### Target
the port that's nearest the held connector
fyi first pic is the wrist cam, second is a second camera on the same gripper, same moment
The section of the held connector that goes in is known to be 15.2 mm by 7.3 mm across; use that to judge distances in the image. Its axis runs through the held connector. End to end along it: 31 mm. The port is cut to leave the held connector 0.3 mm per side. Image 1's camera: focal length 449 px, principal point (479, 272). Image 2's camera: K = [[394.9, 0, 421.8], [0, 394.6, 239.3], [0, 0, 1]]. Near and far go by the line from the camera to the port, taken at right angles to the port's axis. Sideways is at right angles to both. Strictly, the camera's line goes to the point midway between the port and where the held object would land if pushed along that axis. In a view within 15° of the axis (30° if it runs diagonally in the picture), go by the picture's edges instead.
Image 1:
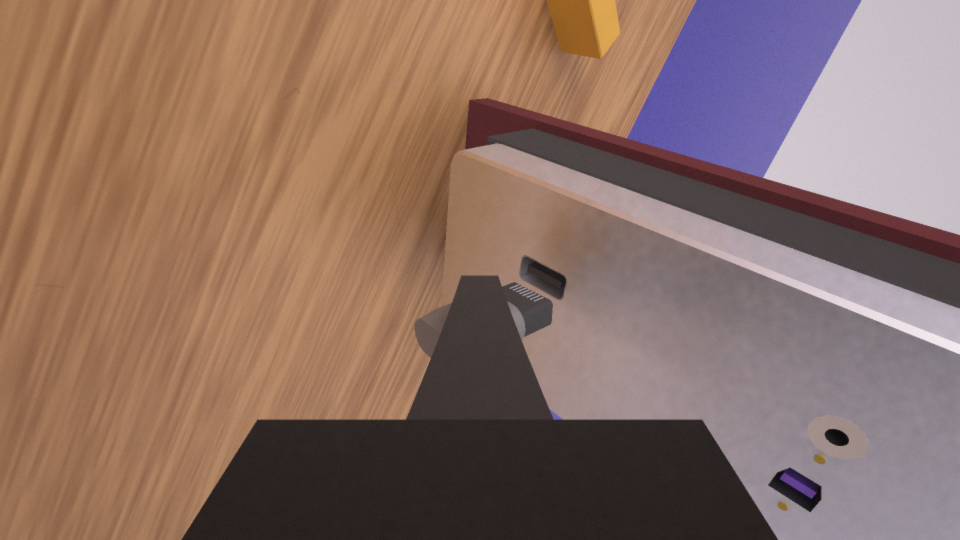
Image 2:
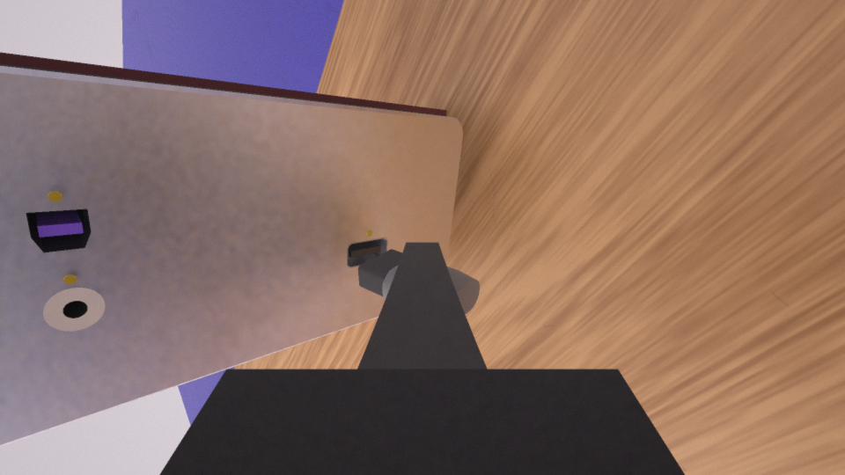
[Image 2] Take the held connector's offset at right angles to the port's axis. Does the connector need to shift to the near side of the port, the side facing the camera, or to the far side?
far

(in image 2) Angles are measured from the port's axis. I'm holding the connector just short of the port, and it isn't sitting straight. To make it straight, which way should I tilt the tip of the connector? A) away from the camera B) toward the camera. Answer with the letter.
A

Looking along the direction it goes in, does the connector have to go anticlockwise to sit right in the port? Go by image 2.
No

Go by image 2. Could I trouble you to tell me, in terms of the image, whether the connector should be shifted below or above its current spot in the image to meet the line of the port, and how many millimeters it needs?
Above, 3 mm

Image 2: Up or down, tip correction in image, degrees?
Up 5°

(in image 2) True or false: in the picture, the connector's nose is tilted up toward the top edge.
False

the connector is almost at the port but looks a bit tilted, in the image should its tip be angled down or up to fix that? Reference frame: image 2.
its tip should be angled up.
